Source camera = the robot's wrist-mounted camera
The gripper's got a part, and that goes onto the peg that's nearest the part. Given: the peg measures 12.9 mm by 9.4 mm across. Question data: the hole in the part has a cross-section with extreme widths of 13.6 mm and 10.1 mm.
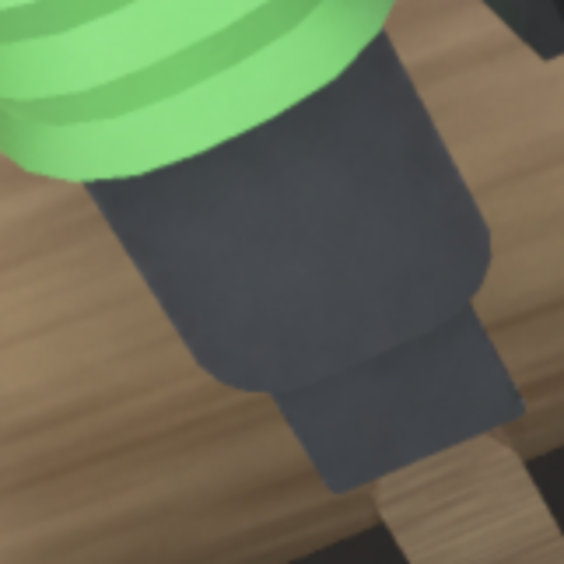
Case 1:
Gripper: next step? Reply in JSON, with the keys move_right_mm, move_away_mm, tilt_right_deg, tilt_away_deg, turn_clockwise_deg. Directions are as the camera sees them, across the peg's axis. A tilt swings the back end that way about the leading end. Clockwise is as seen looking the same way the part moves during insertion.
{"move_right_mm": 0.0, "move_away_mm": 0.0, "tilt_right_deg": 0, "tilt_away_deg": 0, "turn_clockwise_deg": 0}

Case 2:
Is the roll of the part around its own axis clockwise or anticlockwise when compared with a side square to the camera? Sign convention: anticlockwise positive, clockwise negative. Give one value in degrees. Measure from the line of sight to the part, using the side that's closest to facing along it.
-2
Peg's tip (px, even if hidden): [413, 421]
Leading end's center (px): [393, 386]
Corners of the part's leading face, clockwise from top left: [274, 362], [447, 284], [532, 414], [333, 500]
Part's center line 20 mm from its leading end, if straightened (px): [299, 225]
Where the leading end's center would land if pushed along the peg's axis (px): [413, 421]
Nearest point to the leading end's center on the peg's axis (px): [393, 386]
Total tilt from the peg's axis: 0°
